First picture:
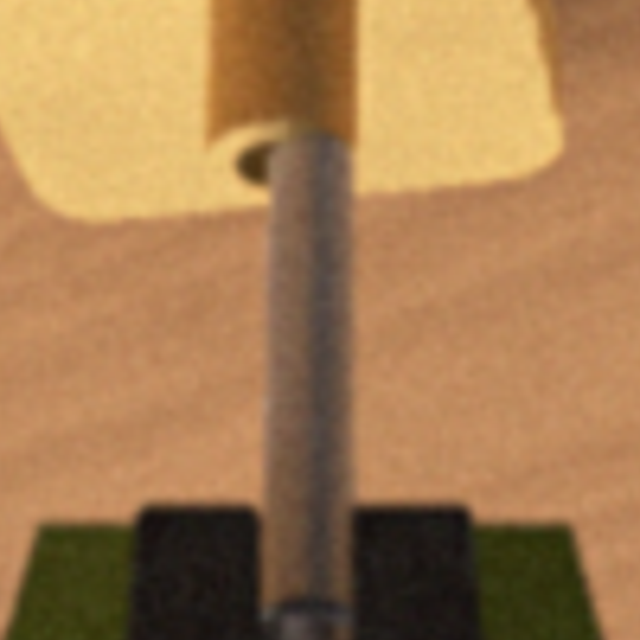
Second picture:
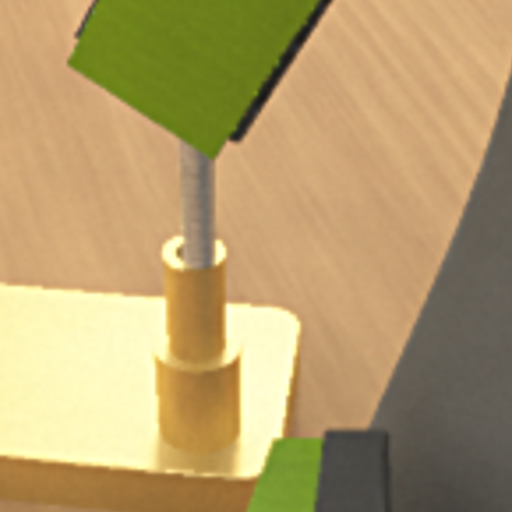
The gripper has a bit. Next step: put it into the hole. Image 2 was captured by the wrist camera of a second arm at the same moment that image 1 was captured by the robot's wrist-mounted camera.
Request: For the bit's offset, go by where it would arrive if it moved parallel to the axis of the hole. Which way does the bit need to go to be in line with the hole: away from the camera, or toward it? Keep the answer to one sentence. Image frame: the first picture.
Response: It needs to go away from the camera.
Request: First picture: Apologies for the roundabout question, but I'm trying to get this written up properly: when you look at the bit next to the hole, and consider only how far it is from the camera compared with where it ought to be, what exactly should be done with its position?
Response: Move it farther from the camera
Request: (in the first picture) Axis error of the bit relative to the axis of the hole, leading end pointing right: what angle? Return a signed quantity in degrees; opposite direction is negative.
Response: 0.3
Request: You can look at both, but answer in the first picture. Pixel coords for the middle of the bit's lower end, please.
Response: [312, 153]
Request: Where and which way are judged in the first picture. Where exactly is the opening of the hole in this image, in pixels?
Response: [281, 165]
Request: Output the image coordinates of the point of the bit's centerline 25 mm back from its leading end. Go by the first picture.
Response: [308, 580]
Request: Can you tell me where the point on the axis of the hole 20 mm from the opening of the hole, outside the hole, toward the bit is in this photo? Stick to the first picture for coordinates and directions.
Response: [278, 498]
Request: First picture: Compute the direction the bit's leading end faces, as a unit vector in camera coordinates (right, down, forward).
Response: [0.01, -0.79, 0.61]
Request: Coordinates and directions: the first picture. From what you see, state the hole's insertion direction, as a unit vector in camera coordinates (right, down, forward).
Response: [0.00, -0.79, 0.61]
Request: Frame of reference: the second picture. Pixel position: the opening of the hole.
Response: [193, 252]
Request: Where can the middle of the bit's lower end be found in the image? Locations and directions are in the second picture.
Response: [199, 260]
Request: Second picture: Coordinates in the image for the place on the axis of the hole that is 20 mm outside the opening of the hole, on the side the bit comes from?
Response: [190, 128]
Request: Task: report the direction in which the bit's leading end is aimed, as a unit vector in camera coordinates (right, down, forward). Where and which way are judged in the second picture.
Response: [-0.07, 0.86, 0.50]
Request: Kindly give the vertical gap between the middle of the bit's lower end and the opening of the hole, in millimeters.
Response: 0.2 mm
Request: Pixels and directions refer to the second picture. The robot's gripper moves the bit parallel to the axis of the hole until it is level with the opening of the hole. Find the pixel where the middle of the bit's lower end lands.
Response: [199, 261]
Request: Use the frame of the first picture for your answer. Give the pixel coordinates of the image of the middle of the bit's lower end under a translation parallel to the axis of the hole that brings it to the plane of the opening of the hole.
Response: [312, 151]
